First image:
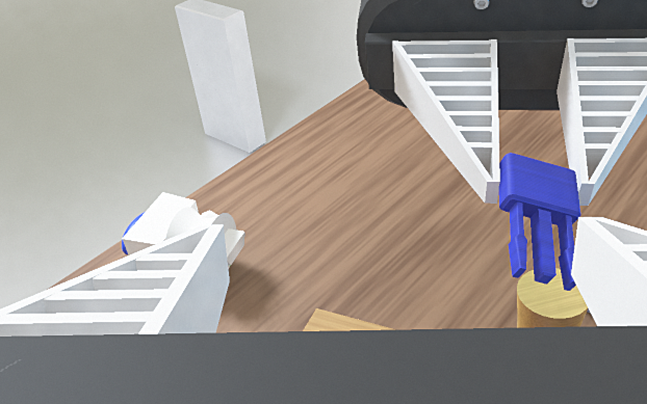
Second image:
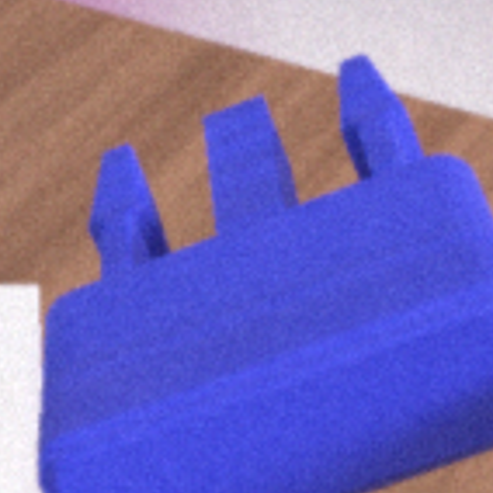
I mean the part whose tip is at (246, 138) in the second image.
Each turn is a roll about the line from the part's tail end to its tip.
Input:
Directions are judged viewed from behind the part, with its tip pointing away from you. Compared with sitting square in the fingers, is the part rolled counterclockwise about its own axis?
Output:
yes
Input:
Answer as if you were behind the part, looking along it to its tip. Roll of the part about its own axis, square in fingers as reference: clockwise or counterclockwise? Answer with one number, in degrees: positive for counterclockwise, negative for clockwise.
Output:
21
